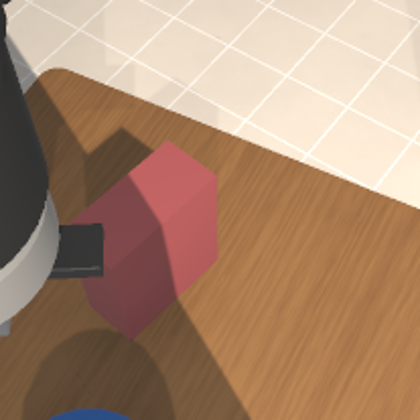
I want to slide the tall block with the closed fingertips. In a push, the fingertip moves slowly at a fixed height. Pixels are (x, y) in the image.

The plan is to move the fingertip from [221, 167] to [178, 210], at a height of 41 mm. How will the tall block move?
It slides along with almost no turn.
